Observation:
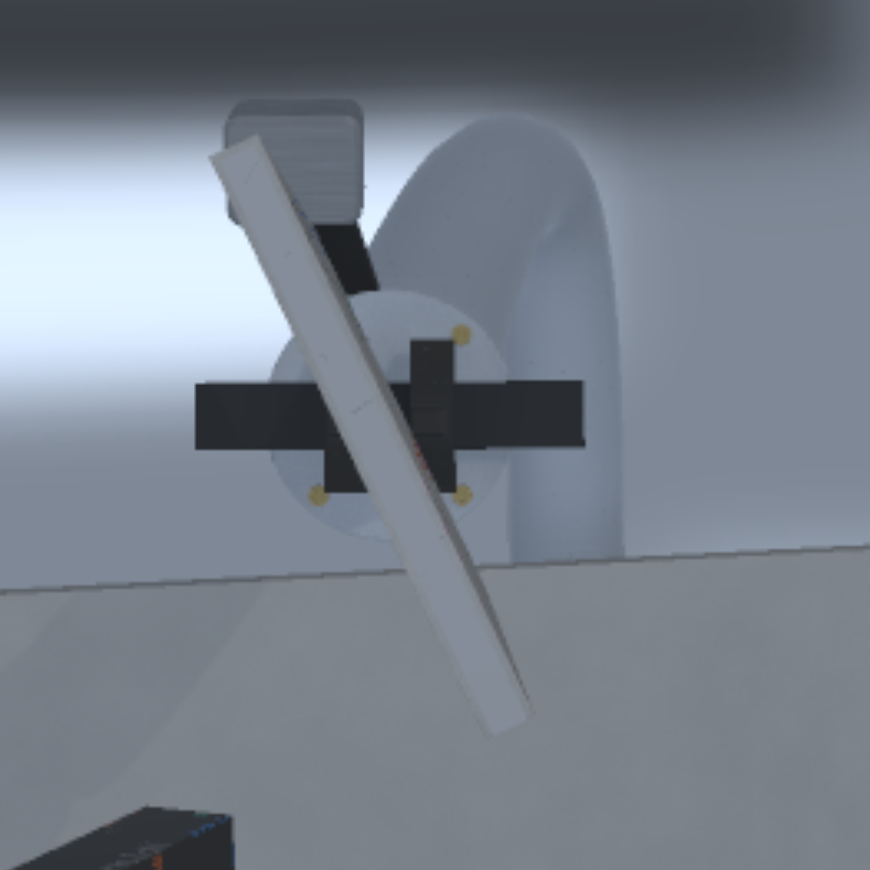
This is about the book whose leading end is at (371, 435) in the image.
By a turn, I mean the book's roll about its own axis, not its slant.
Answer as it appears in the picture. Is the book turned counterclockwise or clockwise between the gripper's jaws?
counterclockwise
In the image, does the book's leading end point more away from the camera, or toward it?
toward
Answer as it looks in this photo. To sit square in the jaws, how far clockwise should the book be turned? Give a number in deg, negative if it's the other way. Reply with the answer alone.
25
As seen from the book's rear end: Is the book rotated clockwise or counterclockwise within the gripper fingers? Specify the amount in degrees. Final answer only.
25° clockwise
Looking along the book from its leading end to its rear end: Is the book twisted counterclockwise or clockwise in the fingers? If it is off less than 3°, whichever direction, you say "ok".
counterclockwise
